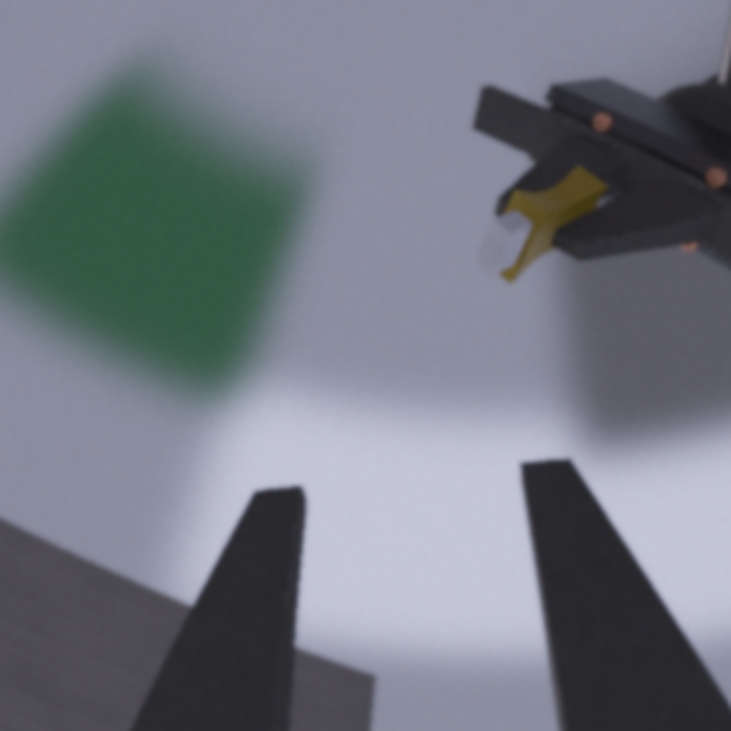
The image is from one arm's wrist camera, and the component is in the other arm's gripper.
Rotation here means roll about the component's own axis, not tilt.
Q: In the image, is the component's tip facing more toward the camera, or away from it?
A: toward
